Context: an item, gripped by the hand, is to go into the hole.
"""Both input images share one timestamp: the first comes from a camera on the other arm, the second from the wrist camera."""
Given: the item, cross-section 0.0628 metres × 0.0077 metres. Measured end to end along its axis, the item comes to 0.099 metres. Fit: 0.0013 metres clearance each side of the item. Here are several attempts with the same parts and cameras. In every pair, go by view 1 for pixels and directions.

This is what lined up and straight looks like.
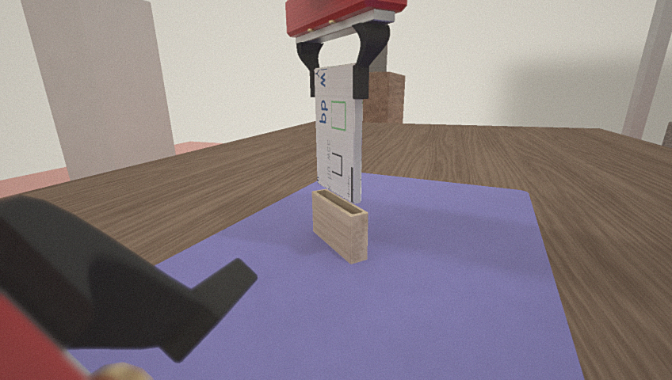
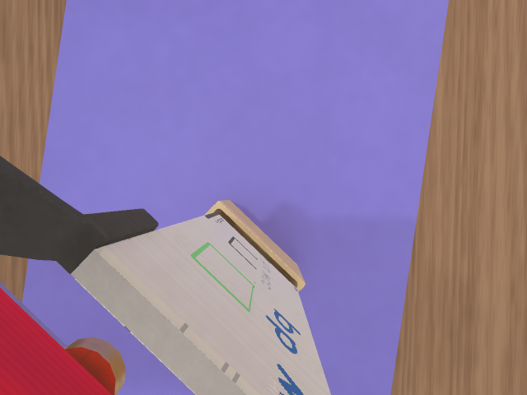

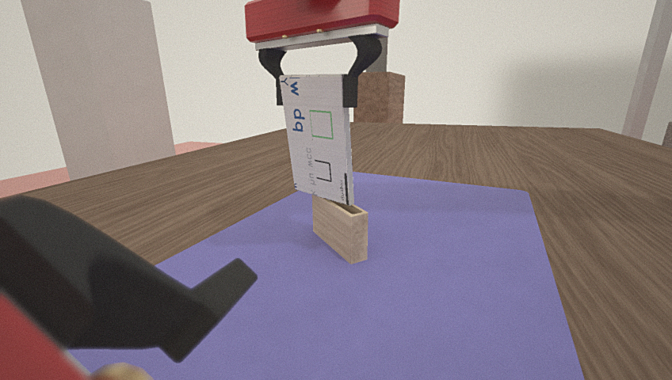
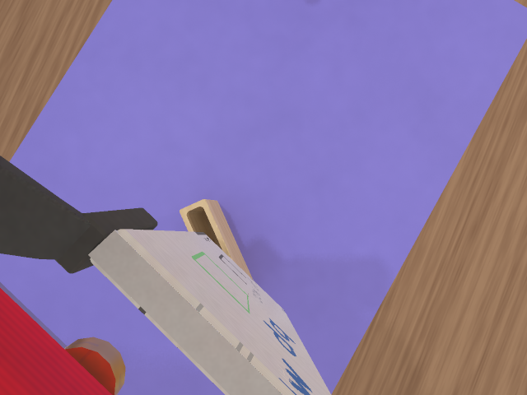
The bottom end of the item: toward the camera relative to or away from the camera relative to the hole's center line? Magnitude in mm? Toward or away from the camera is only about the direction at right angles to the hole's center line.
6.4 mm away
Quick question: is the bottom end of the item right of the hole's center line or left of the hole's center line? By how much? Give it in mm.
12.3 mm left
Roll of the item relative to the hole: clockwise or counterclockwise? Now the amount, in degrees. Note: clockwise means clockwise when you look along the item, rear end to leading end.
22° counterclockwise
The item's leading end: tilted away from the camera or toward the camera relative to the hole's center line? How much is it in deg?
6° away
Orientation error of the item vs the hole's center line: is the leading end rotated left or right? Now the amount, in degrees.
4° right
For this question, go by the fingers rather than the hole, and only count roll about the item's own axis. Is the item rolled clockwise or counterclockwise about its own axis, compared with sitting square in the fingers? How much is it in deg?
0°
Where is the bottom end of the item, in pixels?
(322, 195)

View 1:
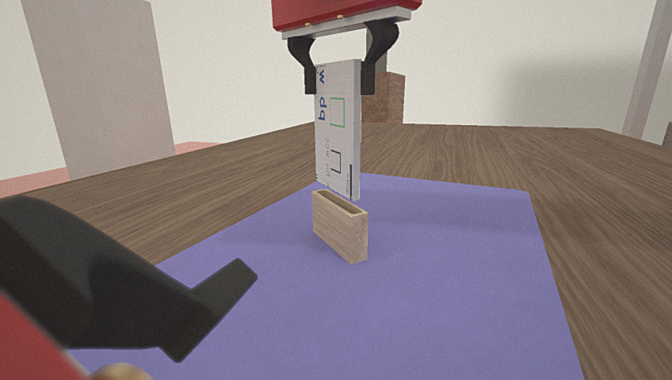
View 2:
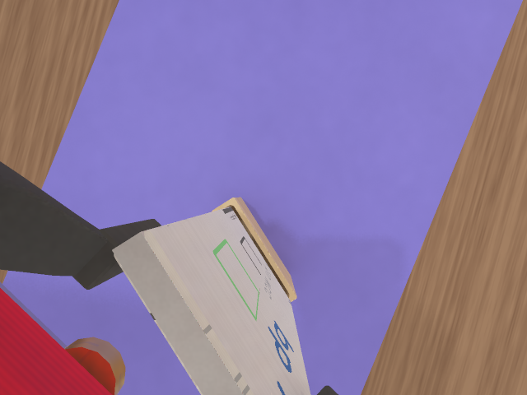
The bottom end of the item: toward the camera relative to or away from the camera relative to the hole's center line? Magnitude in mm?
0.6 mm toward
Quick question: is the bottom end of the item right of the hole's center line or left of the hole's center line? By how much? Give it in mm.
1.0 mm left
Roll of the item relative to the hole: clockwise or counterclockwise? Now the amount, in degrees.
0°
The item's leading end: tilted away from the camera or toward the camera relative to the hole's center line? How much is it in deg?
0°
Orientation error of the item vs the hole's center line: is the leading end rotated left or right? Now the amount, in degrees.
0°
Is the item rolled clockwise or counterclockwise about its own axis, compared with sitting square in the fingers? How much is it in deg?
14° clockwise
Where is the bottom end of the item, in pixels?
(336, 189)

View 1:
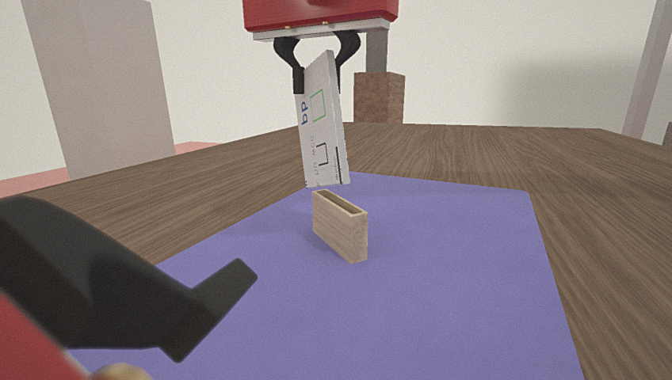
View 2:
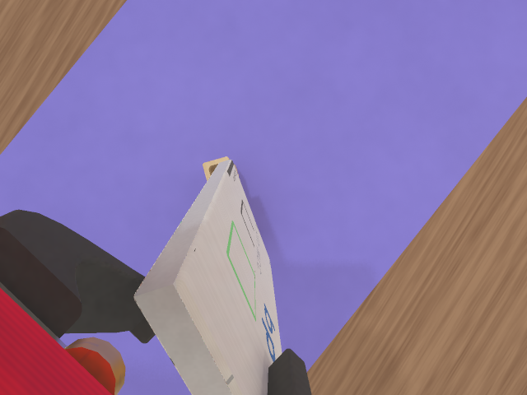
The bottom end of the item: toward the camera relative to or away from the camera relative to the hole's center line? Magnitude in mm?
3.9 mm toward
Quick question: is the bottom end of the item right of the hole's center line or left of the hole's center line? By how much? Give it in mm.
9.1 mm left
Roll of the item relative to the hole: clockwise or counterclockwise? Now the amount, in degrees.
3° counterclockwise
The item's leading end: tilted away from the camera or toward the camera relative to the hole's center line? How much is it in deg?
17° toward
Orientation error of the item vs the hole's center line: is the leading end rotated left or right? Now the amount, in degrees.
6° right
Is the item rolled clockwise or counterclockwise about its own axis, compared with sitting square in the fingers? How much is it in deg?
29° clockwise
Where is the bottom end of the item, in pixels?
(326, 186)

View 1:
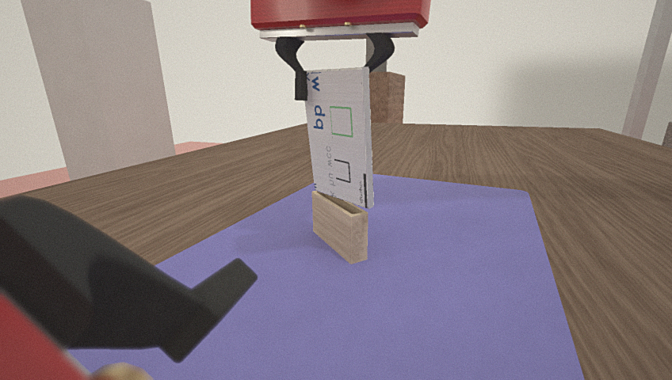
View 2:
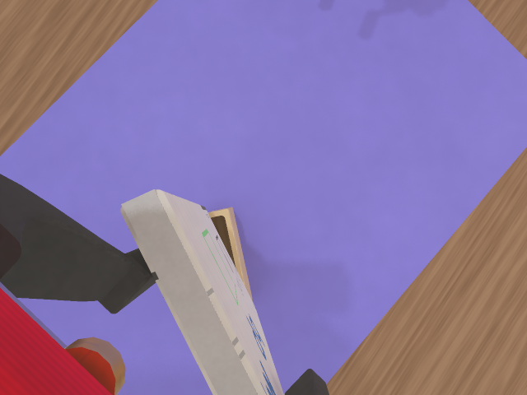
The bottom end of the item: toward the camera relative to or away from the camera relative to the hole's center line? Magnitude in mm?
7.6 mm toward
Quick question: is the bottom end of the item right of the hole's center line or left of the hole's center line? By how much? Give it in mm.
4.1 mm right
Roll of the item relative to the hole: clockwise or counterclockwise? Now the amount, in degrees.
14° counterclockwise
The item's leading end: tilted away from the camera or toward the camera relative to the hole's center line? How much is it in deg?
5° away
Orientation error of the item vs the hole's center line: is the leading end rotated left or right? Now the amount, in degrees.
4° right
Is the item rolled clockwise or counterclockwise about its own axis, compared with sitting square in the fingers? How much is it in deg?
19° clockwise
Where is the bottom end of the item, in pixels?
(342, 197)

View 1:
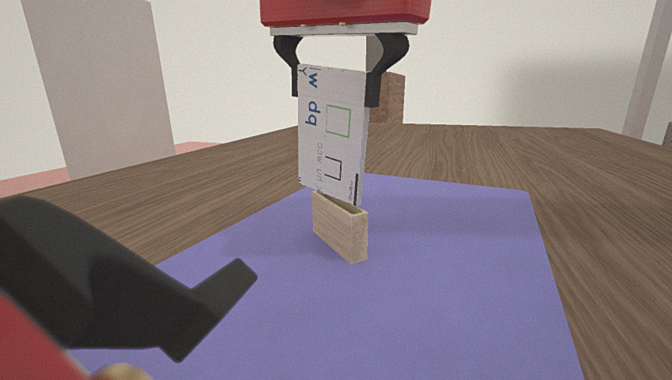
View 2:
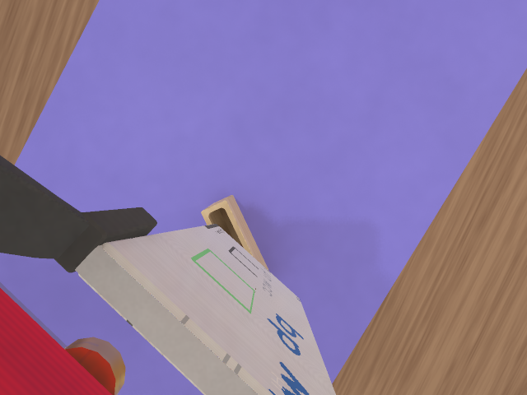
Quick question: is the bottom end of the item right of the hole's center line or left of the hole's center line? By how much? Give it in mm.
7.7 mm left
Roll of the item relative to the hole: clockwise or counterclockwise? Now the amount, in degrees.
24° counterclockwise
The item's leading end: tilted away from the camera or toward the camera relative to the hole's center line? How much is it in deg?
9° away
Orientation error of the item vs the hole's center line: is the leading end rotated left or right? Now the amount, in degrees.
3° left
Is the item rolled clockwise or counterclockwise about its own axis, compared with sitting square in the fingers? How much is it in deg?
2° counterclockwise
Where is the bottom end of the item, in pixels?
(328, 193)
